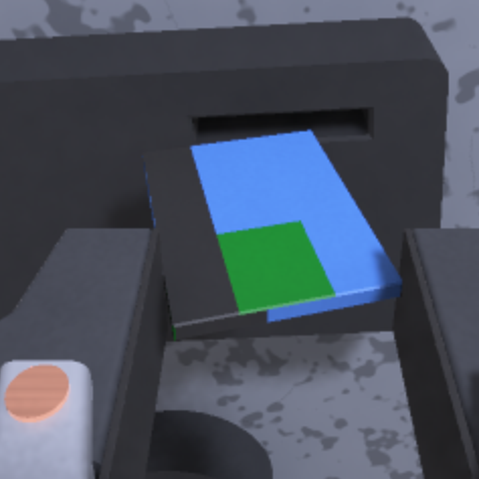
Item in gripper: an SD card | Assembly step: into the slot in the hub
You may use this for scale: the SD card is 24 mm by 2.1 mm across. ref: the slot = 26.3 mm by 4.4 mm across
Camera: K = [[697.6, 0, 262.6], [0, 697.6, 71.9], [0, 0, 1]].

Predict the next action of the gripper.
Tilt the SD card's back end 14 degrees left, pivoting on its leading end. Twist it 3 degrees counterclockwise, as seen from its back end. Move the SD card 7.5 mm right. Then push it straight in.
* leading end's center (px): (228, 146)
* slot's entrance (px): (281, 128)
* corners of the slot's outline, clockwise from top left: (191, 119), (369, 110), (369, 136), (194, 145)
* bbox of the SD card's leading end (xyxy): [142, 129, 310, 164]
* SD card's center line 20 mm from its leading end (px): (263, 236)
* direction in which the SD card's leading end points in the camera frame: [-0.24, -0.42, 0.87]
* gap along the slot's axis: 6.0 mm
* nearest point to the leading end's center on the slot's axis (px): (282, 149)
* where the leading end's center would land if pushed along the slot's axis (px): (230, 126)
